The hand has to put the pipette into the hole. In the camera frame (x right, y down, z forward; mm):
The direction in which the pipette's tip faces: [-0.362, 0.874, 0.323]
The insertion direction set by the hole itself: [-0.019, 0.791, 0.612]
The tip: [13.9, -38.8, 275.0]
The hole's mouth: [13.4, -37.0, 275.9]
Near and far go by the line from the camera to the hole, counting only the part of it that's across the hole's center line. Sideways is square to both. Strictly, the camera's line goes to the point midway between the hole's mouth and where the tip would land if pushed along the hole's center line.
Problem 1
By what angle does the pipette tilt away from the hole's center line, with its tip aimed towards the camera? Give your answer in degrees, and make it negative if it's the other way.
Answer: 19

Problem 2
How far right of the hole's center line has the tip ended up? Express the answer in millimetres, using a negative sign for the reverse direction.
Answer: 0.5

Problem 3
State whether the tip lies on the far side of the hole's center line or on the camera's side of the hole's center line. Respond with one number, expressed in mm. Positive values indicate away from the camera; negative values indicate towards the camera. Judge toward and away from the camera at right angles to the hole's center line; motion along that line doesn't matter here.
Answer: 0.4

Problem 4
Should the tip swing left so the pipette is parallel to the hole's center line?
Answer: No
